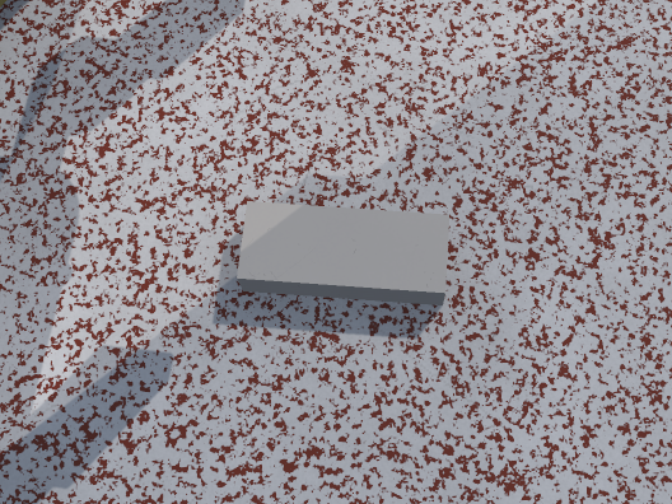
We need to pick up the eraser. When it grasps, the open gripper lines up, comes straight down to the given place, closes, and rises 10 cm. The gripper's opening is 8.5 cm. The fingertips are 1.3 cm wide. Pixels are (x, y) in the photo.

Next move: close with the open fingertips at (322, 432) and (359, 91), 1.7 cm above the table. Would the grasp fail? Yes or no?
Yes
